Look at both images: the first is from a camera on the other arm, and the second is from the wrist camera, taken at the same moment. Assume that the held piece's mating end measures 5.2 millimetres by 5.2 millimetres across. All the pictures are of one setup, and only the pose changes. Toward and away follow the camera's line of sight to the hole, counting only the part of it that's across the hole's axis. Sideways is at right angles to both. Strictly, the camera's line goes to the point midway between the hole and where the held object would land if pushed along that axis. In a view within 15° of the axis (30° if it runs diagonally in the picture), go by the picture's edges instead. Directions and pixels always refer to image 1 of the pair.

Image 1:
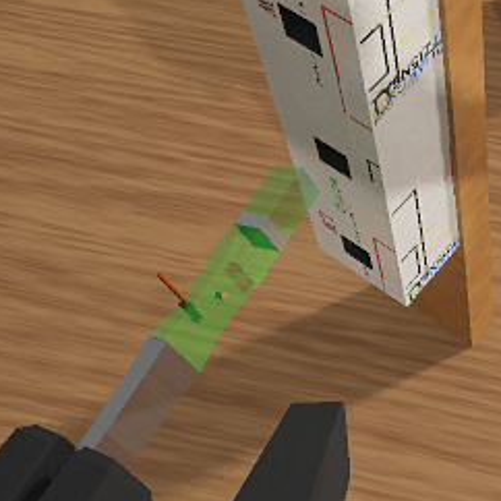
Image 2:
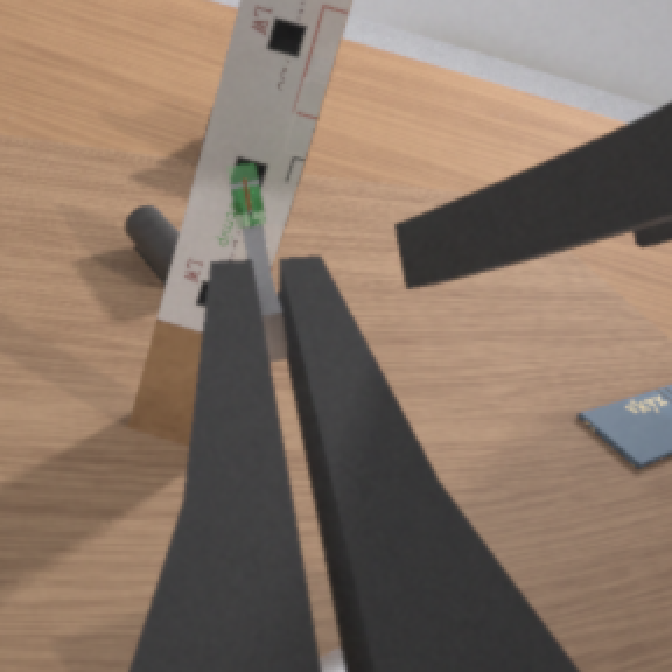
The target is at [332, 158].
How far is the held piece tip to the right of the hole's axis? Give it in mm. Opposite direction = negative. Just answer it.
-2

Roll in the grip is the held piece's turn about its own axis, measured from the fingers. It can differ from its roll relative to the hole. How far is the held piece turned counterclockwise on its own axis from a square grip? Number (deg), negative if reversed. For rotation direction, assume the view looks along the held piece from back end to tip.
8

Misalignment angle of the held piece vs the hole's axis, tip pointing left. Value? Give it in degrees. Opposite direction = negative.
9

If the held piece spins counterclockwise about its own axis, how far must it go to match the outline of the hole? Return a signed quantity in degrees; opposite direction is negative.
-24
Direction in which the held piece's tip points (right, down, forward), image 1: [0.42, -0.74, 0.52]

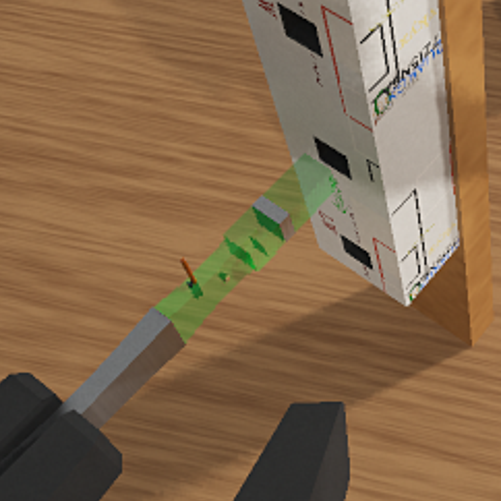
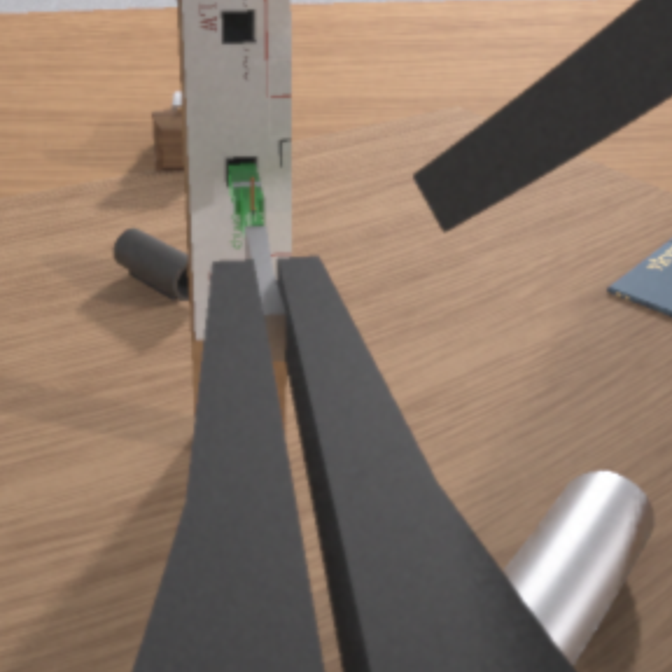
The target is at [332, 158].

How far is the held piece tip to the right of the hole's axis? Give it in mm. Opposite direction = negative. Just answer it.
0

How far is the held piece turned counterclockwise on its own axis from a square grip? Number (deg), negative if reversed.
0

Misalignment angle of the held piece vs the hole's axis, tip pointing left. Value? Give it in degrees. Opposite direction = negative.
0

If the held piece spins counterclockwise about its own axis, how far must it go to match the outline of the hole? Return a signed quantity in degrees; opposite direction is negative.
0
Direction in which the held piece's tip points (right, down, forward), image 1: [0.58, -0.67, 0.45]

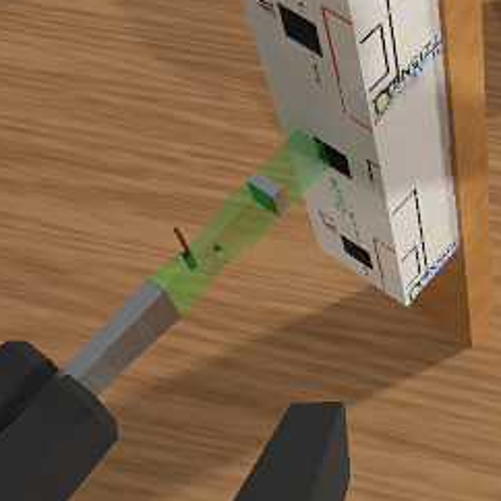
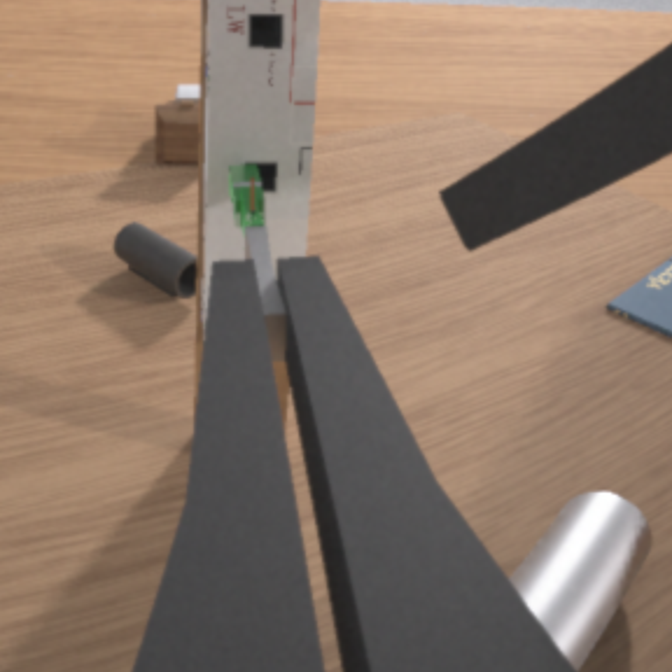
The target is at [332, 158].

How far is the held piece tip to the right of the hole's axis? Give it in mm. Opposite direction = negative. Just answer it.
-3

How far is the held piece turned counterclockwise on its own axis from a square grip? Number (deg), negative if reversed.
0

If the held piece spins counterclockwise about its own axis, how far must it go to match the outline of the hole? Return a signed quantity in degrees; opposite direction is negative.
-3
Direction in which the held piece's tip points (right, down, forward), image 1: [0.58, -0.67, 0.47]

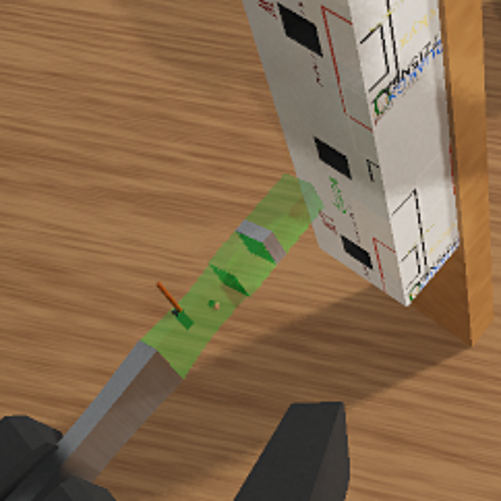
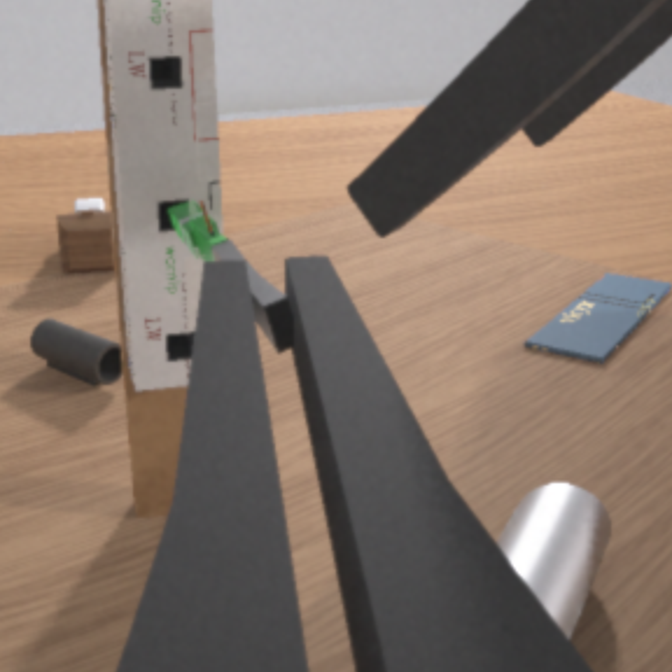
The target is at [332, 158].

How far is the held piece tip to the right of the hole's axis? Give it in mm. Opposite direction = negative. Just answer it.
0

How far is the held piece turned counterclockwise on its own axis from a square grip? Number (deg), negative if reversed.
15

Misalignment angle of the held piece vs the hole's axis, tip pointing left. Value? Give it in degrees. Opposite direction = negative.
4

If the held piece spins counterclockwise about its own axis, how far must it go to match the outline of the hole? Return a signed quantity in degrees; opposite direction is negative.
-14
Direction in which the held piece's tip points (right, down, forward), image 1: [0.52, -0.71, 0.47]

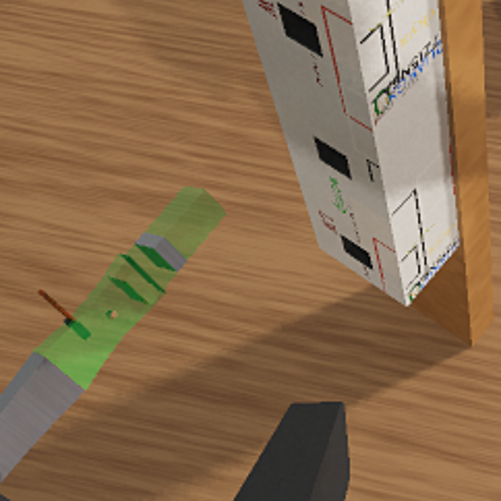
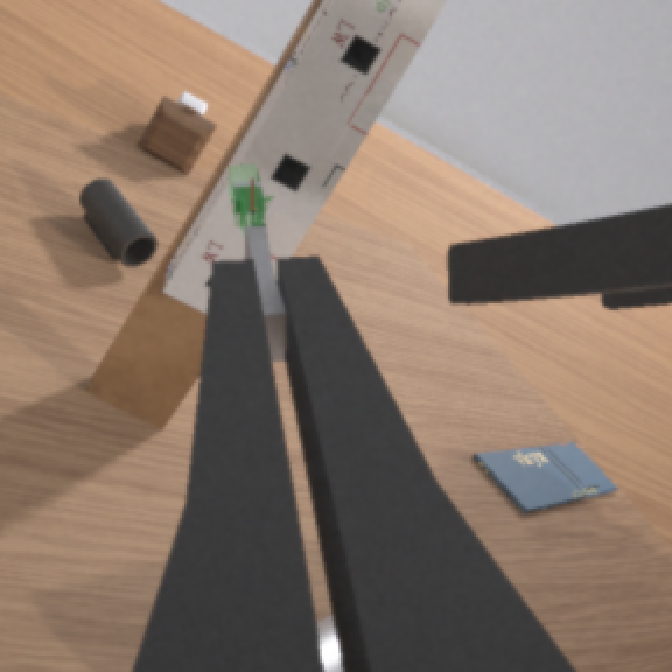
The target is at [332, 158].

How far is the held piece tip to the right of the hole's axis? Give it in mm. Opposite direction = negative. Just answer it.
-9

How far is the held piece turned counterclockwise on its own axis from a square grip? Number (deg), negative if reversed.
0

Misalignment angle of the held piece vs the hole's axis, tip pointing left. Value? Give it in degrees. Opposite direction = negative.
5

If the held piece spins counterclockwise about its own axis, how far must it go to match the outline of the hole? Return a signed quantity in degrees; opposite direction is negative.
-30
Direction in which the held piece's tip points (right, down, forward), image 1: [0.50, -0.72, 0.48]

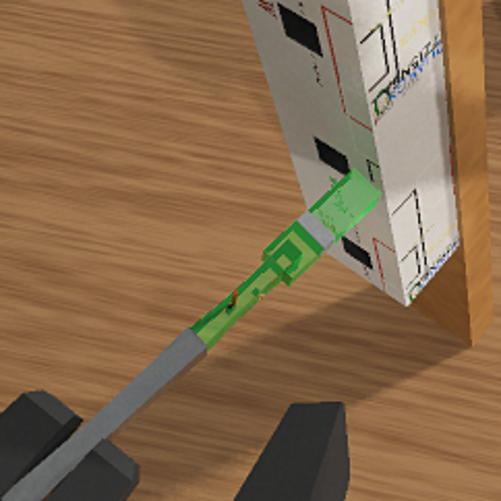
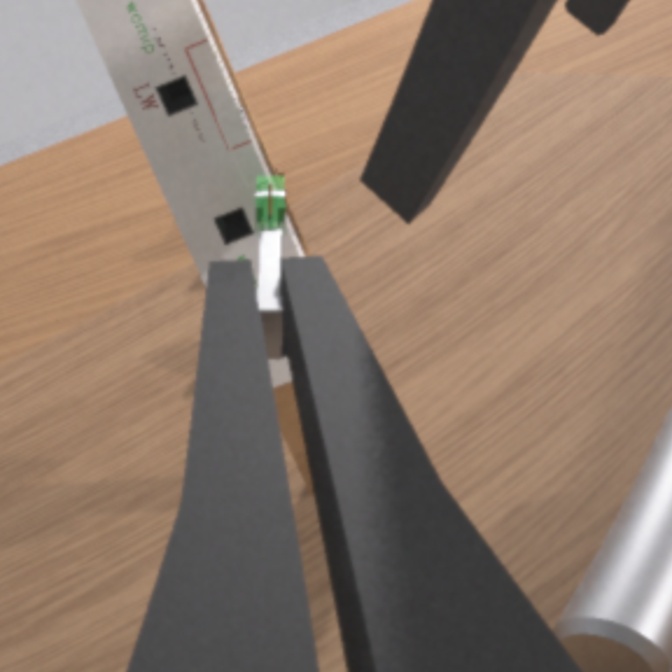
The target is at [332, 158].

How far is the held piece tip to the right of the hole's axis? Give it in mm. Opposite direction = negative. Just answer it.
6

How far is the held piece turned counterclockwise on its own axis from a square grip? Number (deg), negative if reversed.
0

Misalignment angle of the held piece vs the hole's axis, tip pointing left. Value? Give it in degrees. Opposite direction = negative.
-4

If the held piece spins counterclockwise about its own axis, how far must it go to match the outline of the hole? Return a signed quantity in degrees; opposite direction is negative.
21
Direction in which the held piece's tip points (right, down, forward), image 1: [0.64, -0.63, 0.43]
